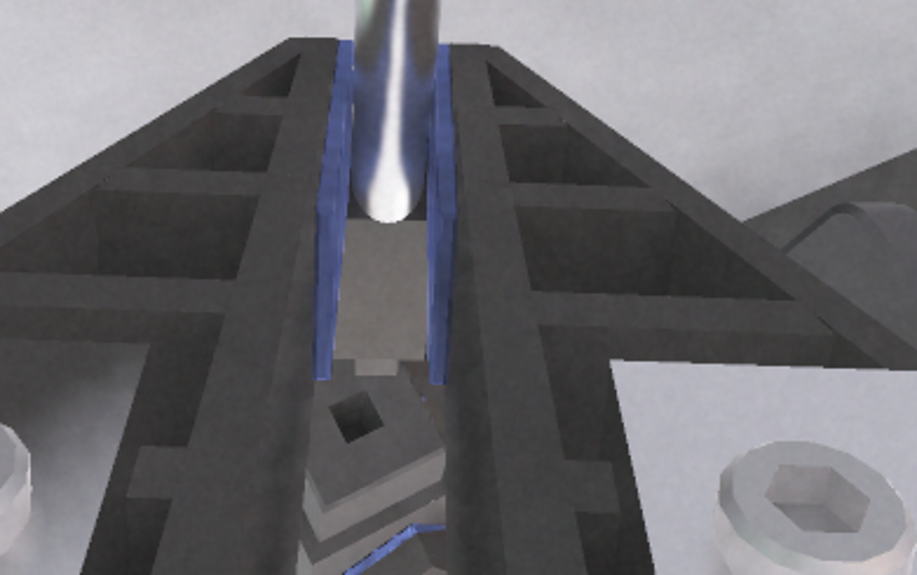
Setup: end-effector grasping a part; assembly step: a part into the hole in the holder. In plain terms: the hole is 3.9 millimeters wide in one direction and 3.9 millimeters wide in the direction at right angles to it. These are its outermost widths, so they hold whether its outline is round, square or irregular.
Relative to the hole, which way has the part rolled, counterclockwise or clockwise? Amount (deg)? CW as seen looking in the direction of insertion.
28 deg clockwise
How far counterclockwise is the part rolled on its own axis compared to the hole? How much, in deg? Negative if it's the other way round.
-28
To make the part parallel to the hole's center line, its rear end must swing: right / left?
Right
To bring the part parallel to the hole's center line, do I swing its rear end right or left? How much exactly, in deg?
3 deg right
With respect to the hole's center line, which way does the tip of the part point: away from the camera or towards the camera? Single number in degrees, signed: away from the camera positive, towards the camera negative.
-2
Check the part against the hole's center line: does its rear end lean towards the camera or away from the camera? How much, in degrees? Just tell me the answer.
2 deg away
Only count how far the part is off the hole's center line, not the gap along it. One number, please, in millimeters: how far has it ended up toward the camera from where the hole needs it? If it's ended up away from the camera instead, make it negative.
-1 mm
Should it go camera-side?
Yes.
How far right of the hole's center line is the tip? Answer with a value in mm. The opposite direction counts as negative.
1
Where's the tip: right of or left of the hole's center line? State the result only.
Right
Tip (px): (376, 357)
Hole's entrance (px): (356, 416)
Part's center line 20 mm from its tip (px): (383, 236)
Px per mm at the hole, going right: 10.7
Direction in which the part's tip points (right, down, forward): [-0.06, 0.67, 0.74]
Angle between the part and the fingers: 62 deg
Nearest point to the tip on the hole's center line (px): (365, 362)
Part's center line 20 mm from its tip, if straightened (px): (396, 245)
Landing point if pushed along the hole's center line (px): (366, 411)
